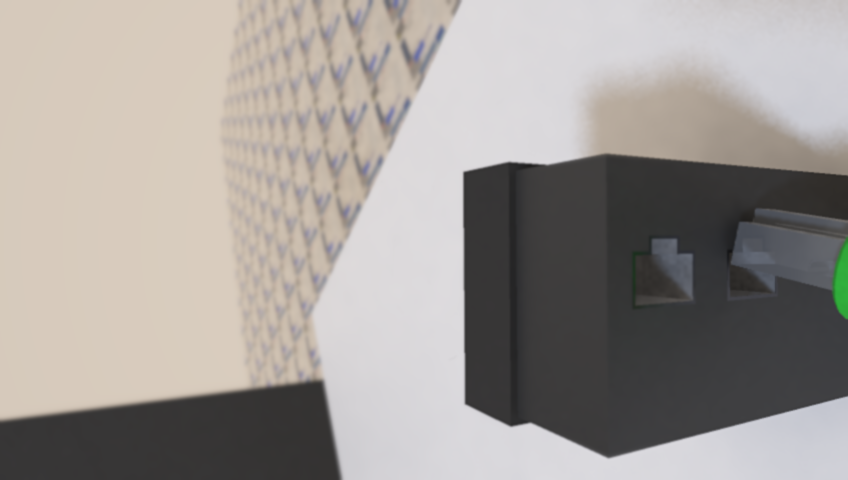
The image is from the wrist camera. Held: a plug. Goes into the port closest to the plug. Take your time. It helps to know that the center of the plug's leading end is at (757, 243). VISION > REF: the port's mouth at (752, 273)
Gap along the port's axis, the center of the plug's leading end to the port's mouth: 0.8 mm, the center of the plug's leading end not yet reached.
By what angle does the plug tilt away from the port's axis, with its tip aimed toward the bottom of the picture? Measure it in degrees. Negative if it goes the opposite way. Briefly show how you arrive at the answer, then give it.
Tip at (757, 243)
10 mm back along its center line: (825, 257)
If it were straight, that would be at (827, 243)
The difference has a component of 14.5 px toward the bottom of the picture
At about 7.07 px/mm, that's 14.5 / 7.07 = 2.1 mm
Its rear end leans asin(2.1 / 10) = 12° that way, so its tip points toward the top of the picture
Final answer: -12
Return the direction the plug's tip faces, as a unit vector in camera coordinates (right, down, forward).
[-0.45, -0.20, 0.87]
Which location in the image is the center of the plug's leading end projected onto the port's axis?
(757, 273)
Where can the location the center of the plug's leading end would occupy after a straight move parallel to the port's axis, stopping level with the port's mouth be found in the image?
(752, 243)
